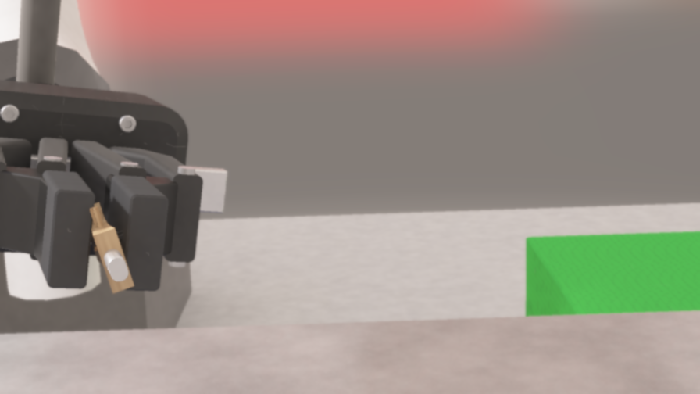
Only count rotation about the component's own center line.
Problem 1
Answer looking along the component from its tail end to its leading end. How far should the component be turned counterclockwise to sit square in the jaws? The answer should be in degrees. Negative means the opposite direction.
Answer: +23.1

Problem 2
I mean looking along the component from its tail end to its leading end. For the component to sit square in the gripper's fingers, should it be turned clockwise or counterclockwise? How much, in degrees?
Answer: counterclockwise, 23.1°

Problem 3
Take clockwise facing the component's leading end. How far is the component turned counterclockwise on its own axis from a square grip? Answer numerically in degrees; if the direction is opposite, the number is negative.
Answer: +23.1
